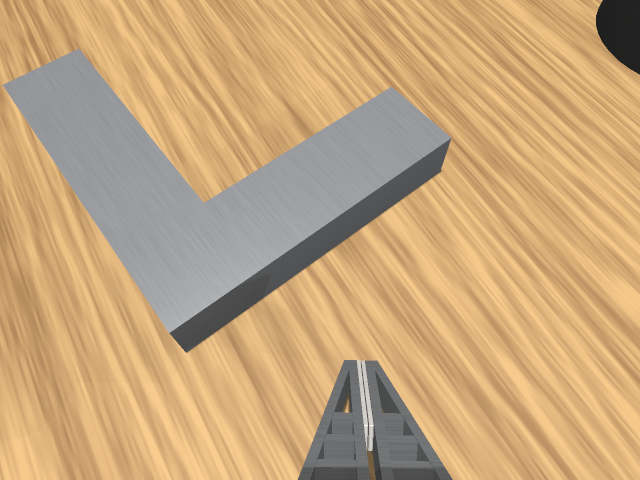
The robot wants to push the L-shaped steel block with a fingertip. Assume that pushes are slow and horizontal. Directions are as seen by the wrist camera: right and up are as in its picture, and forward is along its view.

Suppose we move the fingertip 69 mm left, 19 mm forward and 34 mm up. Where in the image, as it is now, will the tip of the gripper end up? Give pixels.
(129, 242)

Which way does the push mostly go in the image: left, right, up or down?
left

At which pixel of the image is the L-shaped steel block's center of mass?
(208, 185)

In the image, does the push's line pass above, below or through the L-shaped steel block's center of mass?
Below it

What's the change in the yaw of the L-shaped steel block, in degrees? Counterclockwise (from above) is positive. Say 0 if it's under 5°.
-28

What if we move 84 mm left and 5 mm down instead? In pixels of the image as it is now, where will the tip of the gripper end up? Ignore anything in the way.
(44, 389)

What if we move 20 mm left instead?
(286, 371)
